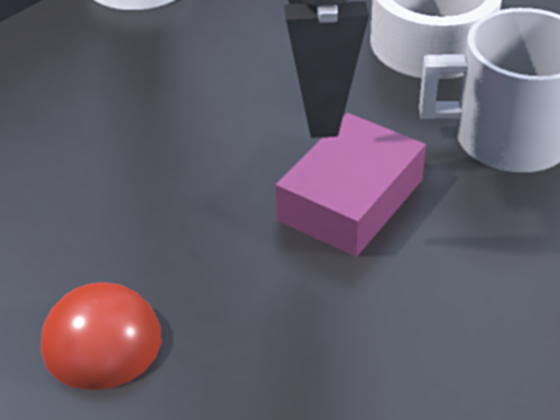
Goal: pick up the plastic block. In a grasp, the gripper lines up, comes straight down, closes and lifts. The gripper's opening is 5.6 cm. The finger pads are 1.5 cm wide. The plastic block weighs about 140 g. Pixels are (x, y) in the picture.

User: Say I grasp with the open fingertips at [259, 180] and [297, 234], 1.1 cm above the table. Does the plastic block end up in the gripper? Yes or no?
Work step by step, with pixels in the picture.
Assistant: Way in: clear.
The fingers overlap it by 2.0 cm from their tips.
They meet a corner or a slope.
That's too steep for friction to hold.
Answer: No
